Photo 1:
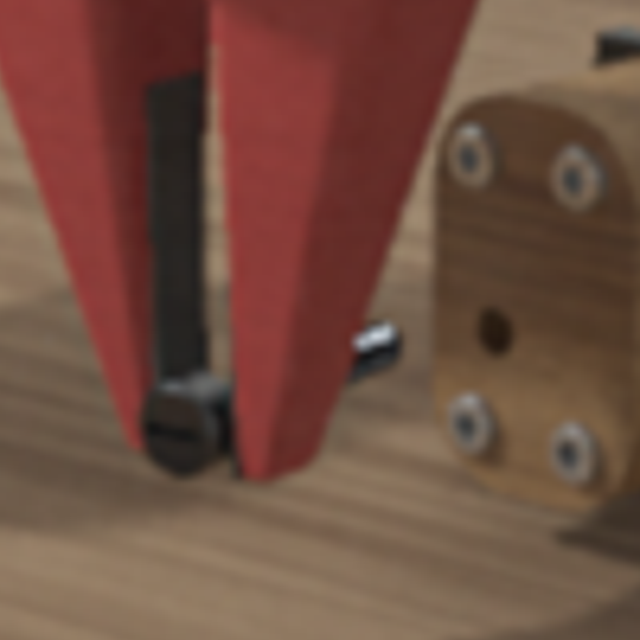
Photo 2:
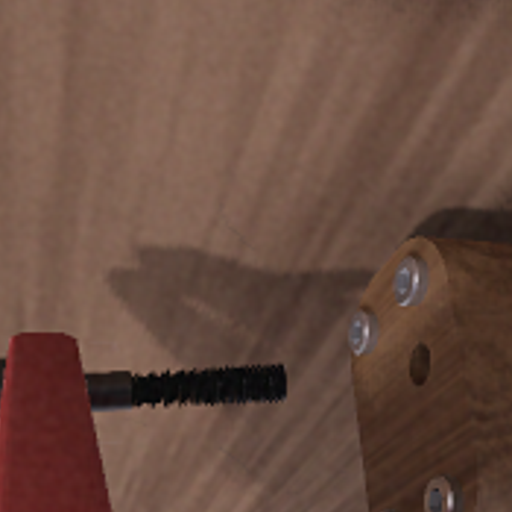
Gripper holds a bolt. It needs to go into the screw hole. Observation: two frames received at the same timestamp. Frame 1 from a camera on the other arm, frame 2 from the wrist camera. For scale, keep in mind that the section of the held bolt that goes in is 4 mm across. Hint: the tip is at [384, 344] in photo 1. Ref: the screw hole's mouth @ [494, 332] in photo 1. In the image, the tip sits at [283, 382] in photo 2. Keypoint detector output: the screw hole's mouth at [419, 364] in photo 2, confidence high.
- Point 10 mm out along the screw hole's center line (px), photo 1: [412, 356]
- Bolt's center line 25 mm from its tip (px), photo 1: [207, 418]
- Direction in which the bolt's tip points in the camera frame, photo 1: [0.55, -0.22, 0.81]
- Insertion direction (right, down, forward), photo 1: [0.70, -0.19, 0.68]
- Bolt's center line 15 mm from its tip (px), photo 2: [131, 390]
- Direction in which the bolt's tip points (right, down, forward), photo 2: [1.00, -0.05, 0.03]
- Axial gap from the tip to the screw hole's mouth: 14 mm
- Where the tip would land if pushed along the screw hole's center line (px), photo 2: [417, 388]
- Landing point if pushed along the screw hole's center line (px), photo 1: [504, 310]

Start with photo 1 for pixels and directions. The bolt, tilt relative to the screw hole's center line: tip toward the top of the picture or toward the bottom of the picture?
Up

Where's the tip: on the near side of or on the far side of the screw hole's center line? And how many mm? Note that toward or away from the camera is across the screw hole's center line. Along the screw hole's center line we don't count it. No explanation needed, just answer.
Near side, 2 mm

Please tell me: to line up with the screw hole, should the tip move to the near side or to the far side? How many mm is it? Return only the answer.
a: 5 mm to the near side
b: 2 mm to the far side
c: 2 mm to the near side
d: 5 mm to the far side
b

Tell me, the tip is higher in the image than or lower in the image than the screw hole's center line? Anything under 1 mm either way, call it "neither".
Higher

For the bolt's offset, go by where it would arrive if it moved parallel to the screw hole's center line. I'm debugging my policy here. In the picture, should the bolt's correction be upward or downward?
Downward

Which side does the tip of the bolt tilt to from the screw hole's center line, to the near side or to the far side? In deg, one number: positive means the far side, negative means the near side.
+11

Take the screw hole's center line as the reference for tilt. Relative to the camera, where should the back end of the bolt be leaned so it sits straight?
Away from the camera

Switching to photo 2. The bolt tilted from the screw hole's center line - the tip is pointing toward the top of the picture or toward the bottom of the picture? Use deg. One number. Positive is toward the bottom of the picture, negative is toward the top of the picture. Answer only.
-5

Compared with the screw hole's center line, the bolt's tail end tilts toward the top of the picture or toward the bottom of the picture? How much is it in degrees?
Down, 5°

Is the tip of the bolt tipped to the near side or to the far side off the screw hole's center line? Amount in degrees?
Near side, 10°

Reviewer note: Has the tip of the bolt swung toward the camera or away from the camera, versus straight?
The tip has swung 10° toward the camera.

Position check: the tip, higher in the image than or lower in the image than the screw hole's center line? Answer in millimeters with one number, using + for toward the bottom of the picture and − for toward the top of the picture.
+2

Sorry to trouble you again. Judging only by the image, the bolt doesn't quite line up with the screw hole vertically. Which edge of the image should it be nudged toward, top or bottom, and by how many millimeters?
Top, 2 mm
